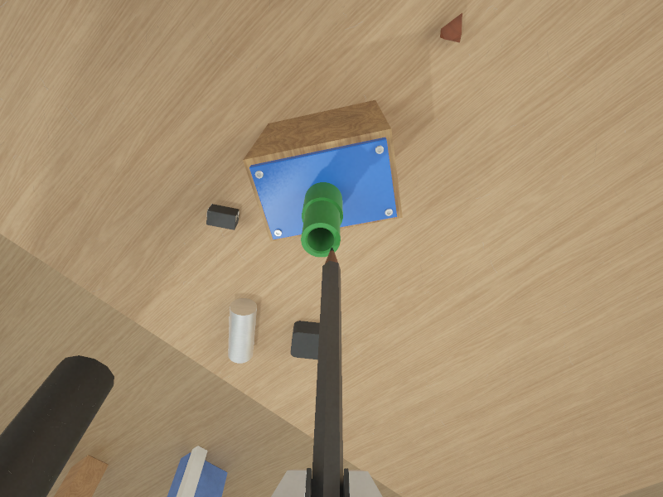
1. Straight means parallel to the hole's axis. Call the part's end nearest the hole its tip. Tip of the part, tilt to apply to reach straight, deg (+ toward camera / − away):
-5.2°
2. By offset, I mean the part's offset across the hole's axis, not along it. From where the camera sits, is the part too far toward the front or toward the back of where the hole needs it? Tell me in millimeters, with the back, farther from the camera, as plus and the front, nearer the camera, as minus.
+4 mm
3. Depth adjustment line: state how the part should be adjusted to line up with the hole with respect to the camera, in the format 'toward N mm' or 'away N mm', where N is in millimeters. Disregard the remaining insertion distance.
toward 4 mm
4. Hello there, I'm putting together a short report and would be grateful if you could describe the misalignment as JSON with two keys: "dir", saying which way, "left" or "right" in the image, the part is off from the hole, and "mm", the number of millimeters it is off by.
{"dir": "right", "mm": 7}
